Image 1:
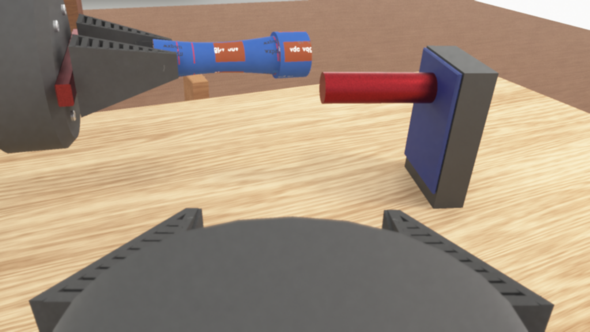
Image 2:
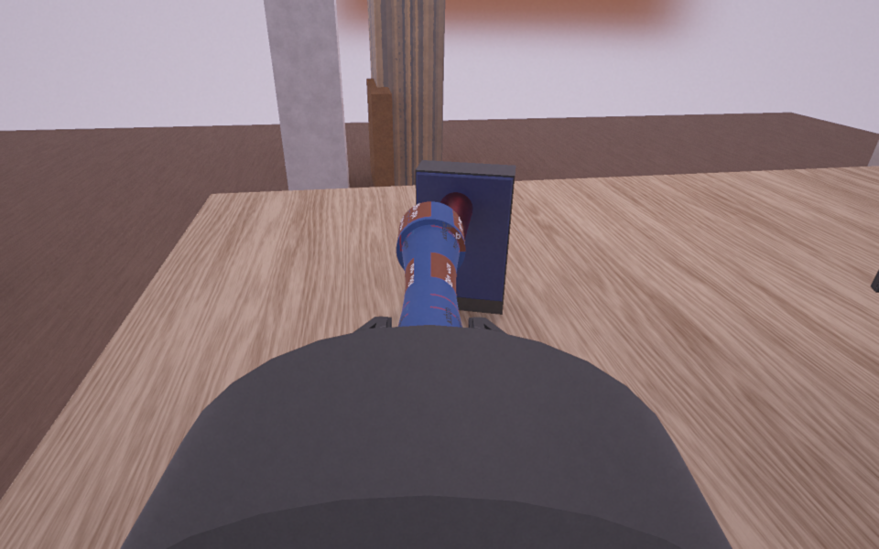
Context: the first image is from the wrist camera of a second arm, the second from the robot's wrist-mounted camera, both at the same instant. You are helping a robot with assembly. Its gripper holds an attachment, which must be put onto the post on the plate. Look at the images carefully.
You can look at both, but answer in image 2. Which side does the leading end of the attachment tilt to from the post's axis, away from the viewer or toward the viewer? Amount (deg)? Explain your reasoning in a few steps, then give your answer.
Leading end at x=430, y=231
50 mm back along its center line: x=430, y=297
If it were straight, that would be at x=402, y=296
The difference has a component of 7.8 px toward the viewer
At about 2.76 px/mm, that's 7.8 / 2.76 = 2.8 mm
Its tail end leans asin(2.8 / 50) = 3° that way, so its leading end points away from the viewer
Answer: Away, 3 deg
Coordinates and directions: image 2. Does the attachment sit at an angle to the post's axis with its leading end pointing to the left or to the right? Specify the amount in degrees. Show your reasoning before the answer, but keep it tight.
Leading end at x=430, y=231
50 mm back along its center line: x=430, y=297
If it were straight, that would be at x=402, y=296
The difference has a component of 26.2 px to the right
At about 3.29 px/mm, that's 26.2 / 3.29 = 8.0 mm
Its tail end leans asin(8.0 / 50) = 9° that way, so its leading end points to the left
Answer: Left, 9 deg
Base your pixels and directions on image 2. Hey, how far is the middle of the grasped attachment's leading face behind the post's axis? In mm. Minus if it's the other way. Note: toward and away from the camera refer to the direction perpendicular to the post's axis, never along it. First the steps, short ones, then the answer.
Image 2: leading end at x=430, y=231, post at x=436, y=263
Image 1: leading end at x=304, y=54, post at x=322, y=88
Let g be the gap along the axis, d the offset away from image 2's camera, and s the offset to the right in image 2
s ≈ -6.8 mm
In image 2 it looks -10.9 mm out along the axis: 0.48 g + 0.88 d + 0.03 s = -10.9
In image 1 it looks 10.0 mm out along the axis: 0.98 g + 0.13 d - 0.16 s = 10.0
Solving: g = 11.5 mm, d = -18.4 mm
Answer: -18.4
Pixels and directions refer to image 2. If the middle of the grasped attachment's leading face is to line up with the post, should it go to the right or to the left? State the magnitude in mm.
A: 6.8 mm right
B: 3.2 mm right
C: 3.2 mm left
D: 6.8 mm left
A
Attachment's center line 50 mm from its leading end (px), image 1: x=215, y=57
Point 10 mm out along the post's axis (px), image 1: x=305, y=88
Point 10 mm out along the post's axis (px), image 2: x=432, y=274
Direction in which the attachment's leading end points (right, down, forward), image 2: [0.00, -0.47, 0.88]
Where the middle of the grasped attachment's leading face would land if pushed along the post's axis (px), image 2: x=435, y=220
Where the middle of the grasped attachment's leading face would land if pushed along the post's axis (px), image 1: x=324, y=54
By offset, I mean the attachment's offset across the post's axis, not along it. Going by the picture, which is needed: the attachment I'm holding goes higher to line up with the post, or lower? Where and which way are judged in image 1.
lower
